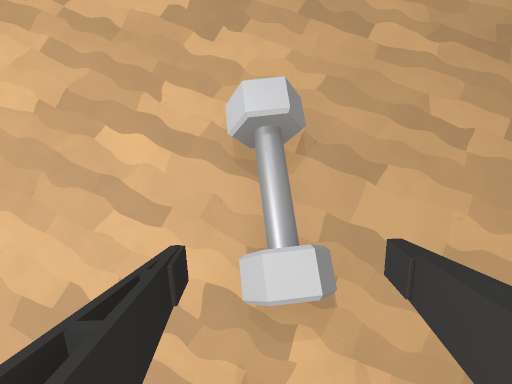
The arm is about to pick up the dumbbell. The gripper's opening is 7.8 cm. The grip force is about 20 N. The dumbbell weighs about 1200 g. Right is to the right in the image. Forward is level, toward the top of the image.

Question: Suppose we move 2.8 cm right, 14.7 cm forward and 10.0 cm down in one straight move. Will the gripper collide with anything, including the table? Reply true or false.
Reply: true
